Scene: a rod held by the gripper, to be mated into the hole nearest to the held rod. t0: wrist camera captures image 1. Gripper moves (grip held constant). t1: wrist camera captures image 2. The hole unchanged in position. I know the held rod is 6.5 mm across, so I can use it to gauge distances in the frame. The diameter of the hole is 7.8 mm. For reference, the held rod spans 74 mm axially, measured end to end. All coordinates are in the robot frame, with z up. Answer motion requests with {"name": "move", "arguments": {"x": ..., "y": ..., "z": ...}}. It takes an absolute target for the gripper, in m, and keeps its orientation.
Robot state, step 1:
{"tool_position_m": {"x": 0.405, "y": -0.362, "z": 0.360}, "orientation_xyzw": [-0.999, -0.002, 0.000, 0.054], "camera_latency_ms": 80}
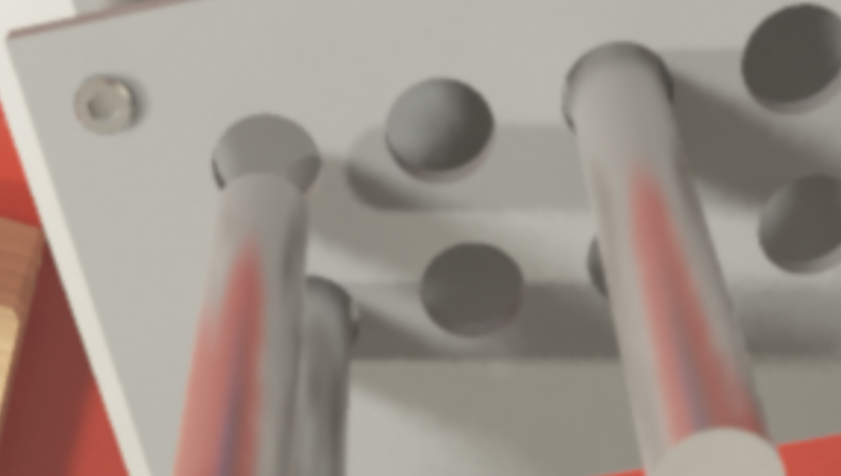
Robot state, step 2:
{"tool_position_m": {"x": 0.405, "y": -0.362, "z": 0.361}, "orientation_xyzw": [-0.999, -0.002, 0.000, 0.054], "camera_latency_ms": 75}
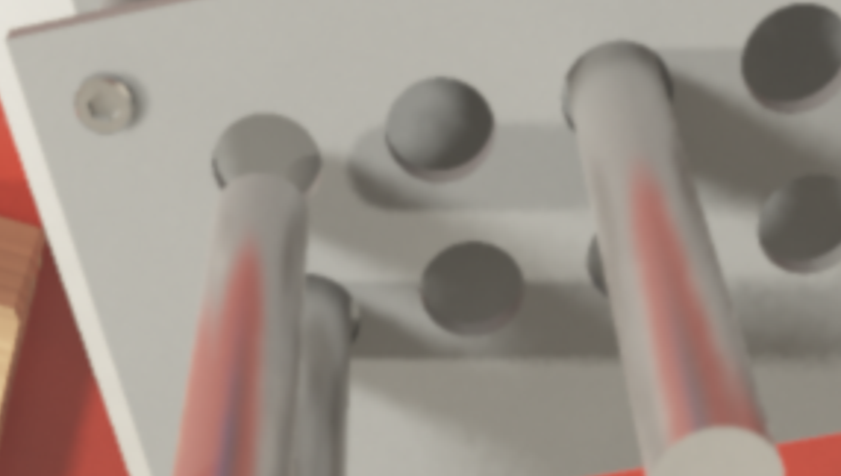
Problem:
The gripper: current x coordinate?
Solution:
0.405

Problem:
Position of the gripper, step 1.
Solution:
{"x": 0.405, "y": -0.362, "z": 0.360}
